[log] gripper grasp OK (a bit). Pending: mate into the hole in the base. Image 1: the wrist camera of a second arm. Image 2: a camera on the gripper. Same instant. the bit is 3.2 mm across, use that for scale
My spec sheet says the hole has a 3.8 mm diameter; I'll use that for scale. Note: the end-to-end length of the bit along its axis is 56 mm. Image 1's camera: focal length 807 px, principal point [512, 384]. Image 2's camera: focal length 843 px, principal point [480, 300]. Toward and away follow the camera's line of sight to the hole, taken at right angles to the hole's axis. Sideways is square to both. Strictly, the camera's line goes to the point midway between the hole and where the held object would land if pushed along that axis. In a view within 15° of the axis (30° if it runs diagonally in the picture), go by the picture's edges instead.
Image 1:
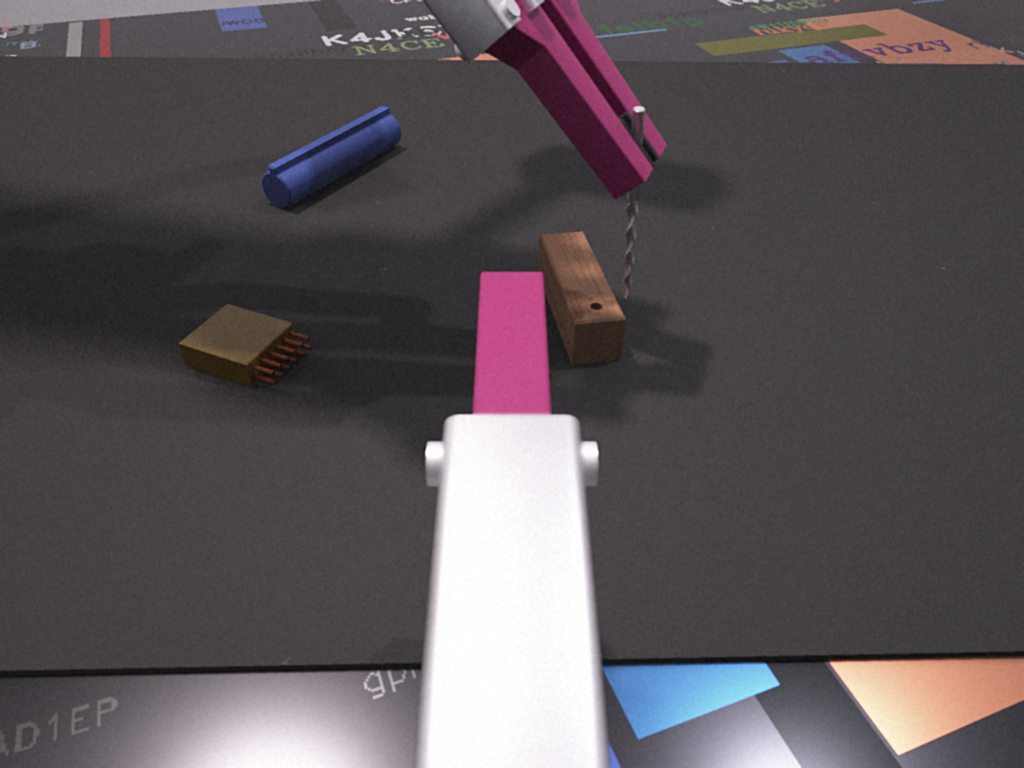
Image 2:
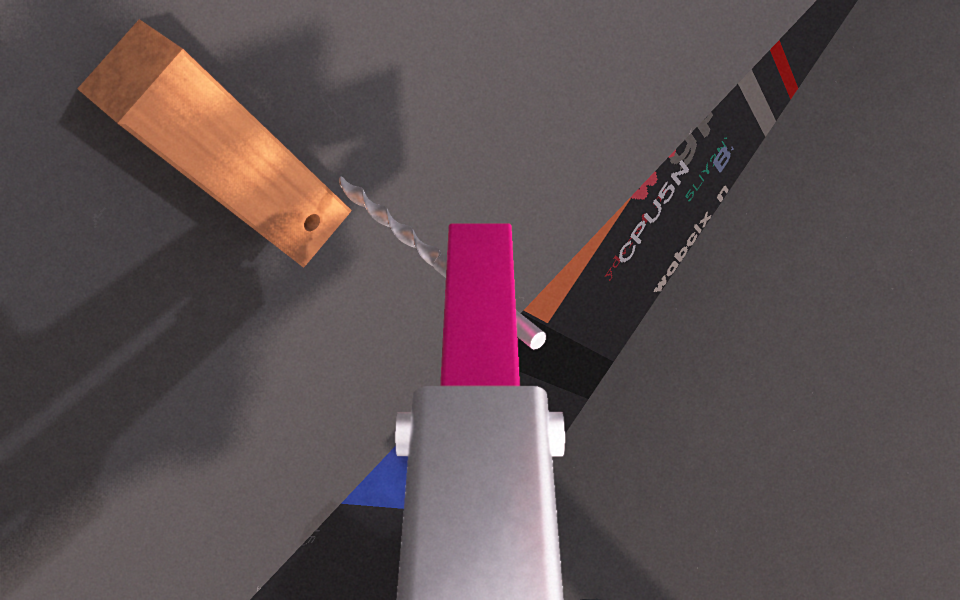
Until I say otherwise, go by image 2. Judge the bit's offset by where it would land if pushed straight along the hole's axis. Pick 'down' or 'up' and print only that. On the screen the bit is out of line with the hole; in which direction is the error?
up

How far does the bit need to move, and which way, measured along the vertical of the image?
9.8 mm toward the bottom

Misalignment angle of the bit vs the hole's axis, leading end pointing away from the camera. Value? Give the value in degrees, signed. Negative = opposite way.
+2

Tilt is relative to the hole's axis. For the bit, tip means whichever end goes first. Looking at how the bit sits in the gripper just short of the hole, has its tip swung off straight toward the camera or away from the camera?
Its tip has swung 2° away from the camera.
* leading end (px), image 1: [626, 295]
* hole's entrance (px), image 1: [596, 306]
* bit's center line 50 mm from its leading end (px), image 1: [637, 133]
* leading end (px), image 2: [342, 182]
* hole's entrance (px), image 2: [312, 222]
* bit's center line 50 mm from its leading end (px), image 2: [512, 319]
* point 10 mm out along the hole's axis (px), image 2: [342, 245]
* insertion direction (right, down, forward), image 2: [-0.67, -0.49, 0.55]
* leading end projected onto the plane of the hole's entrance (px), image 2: [338, 179]
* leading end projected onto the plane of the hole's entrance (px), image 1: [625, 299]
